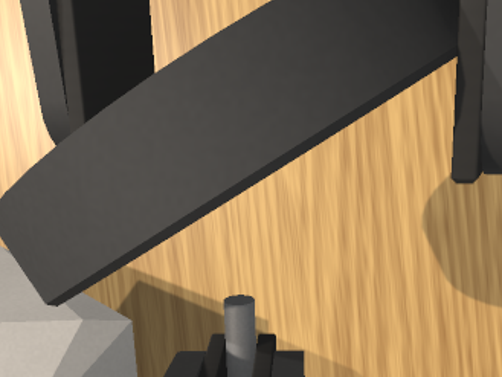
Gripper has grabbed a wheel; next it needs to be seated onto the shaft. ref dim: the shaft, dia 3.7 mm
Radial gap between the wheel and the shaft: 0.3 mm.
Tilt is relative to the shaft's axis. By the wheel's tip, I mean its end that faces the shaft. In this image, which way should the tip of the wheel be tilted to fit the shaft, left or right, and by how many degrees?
Left, 30 degrees
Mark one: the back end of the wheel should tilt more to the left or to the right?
right
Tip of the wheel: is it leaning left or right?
Right.
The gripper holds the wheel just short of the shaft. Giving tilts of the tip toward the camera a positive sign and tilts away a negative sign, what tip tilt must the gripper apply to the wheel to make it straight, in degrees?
-10°
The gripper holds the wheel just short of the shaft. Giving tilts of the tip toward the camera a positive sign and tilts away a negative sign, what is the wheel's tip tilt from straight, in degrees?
+10°
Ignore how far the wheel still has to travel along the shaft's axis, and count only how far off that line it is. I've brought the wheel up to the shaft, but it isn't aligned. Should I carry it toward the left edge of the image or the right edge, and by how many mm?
The left edge, 3.1 mm
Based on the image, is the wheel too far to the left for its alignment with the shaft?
No
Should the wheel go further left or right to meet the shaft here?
left
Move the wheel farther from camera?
Yes
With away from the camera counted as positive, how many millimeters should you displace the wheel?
1.0 mm
